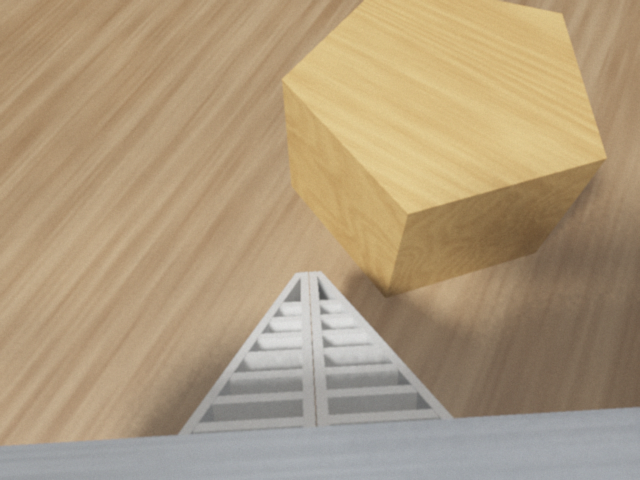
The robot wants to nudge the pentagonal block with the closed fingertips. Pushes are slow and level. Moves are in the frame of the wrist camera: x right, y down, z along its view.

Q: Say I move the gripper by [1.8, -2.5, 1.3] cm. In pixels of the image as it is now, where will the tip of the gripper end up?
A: [385, 197]

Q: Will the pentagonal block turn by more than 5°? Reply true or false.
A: false
